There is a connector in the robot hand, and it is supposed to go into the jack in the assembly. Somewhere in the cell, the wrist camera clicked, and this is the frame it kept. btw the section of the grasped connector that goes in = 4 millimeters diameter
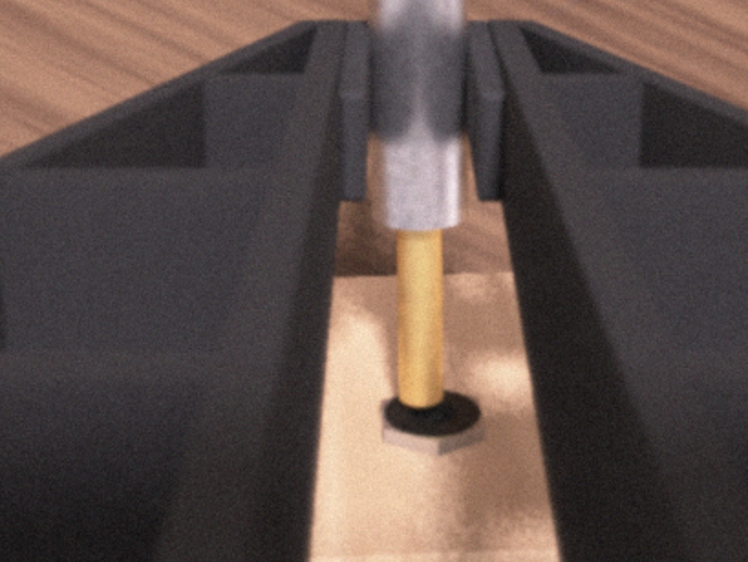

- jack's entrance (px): [432, 412]
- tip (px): [421, 402]
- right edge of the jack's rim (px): [456, 412]
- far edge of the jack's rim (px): [432, 401]
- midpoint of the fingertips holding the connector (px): [417, 66]
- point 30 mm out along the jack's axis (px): [434, 94]
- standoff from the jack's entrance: 1 mm
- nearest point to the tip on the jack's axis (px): [432, 402]
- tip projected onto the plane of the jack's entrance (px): [421, 412]
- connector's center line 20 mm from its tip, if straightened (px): [422, 193]
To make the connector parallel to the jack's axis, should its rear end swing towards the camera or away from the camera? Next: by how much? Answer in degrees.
1.5° towards
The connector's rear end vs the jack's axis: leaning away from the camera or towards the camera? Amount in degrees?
1.5° away
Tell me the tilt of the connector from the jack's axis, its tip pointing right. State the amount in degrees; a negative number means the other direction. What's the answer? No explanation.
0.8
